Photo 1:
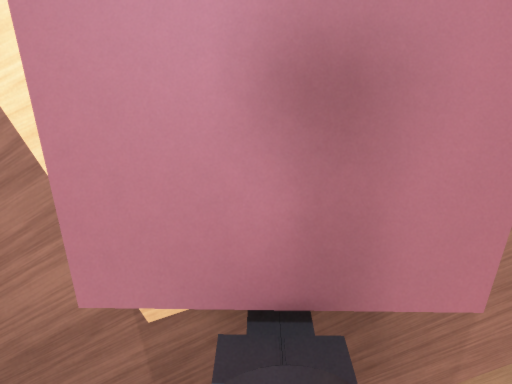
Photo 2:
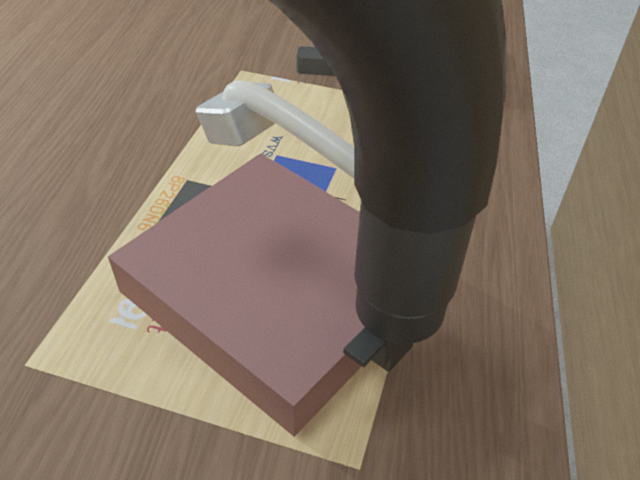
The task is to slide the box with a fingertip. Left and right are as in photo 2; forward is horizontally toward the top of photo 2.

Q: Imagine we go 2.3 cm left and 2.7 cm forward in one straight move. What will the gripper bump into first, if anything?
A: The box
